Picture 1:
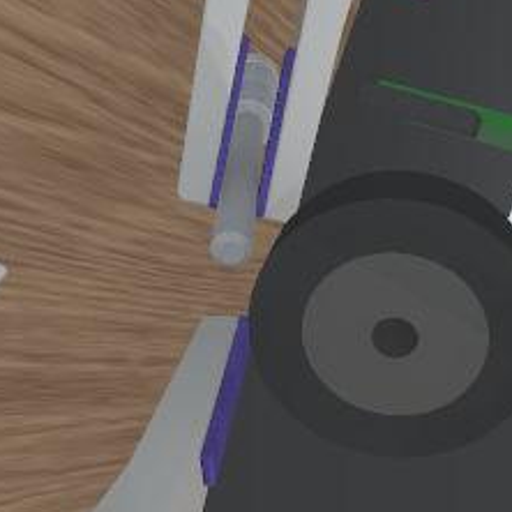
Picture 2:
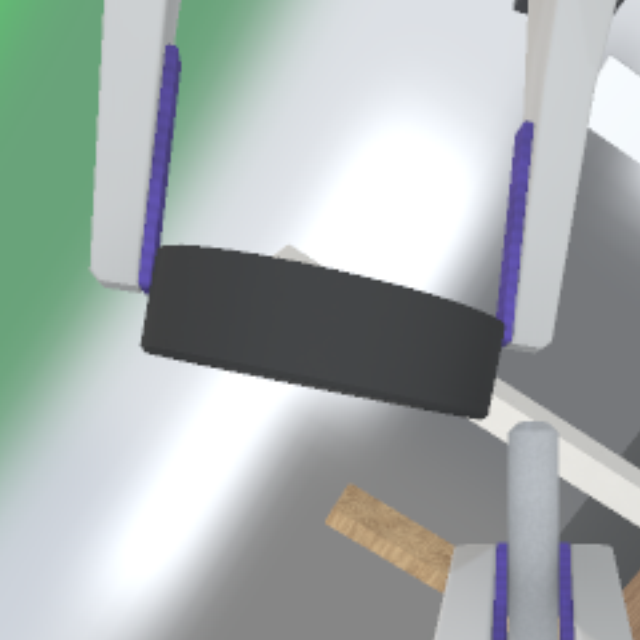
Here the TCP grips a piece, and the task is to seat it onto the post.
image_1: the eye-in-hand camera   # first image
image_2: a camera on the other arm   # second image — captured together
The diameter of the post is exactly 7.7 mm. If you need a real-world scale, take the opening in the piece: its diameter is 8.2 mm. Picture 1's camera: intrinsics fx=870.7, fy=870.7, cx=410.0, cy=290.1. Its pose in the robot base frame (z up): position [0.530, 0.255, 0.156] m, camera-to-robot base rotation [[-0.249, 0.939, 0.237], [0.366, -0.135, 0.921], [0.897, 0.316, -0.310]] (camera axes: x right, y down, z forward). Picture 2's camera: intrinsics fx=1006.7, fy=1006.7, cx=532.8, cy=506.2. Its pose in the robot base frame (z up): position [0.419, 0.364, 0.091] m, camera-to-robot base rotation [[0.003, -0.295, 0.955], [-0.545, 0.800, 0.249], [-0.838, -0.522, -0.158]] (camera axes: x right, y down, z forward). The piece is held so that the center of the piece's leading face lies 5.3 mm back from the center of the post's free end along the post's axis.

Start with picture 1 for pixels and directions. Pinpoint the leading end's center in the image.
[401, 299]
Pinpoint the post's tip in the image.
[230, 253]
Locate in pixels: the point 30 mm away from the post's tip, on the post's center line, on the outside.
[217, 352]
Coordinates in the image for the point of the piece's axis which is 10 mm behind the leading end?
[396, 325]
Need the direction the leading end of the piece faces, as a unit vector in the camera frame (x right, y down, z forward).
[0.07, -0.45, 0.89]
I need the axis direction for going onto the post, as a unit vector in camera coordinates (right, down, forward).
[-0.10, -0.56, 0.83]
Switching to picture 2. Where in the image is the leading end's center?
[319, 387]
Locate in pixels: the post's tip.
[533, 422]
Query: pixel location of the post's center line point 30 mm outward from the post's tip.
[533, 226]
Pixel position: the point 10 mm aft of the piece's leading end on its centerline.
[331, 322]
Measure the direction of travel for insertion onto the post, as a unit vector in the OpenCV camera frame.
[0.00, 1.00, -0.01]
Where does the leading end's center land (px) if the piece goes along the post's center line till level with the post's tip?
[319, 422]
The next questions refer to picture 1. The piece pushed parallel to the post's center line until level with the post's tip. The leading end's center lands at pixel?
[398, 283]
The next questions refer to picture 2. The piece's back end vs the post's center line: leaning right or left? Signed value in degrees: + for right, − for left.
+11
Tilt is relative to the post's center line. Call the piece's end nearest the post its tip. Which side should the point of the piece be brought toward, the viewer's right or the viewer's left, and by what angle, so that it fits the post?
The viewer's right, 11°
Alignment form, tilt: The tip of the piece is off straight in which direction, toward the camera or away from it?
The tip is off straight by 5° away from the camera.
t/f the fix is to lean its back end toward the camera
false
